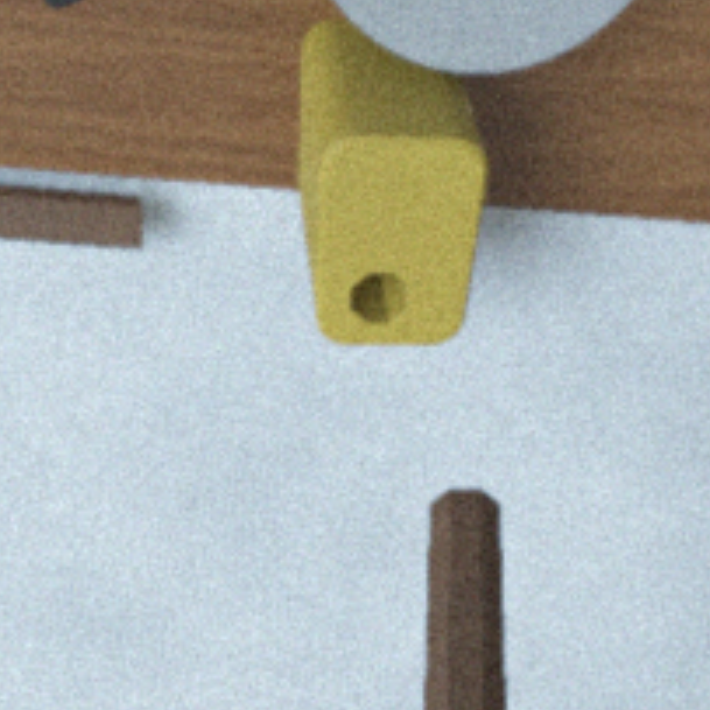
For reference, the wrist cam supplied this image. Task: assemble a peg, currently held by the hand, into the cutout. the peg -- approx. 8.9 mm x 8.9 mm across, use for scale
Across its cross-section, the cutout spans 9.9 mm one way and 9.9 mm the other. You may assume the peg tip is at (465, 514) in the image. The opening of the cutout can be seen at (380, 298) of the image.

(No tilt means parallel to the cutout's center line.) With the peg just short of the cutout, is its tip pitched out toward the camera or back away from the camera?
Back away from the camera
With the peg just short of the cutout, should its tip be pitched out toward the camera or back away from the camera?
Out toward the camera
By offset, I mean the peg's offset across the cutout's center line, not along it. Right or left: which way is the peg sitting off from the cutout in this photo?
right
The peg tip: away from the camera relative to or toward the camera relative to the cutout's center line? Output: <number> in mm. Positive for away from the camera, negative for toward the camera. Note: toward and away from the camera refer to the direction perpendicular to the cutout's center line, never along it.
-17.3
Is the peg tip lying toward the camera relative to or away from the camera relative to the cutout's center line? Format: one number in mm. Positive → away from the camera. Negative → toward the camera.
-17.3
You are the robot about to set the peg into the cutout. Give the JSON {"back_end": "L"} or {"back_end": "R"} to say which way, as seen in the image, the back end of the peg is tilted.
{"back_end": "L"}
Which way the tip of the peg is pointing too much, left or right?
It points too much to the right.
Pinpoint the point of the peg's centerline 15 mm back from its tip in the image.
(465, 603)
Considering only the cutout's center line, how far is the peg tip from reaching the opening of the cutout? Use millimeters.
67.4 mm
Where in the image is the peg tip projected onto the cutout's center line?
(439, 608)
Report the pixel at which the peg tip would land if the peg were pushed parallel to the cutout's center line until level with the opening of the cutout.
(396, 201)
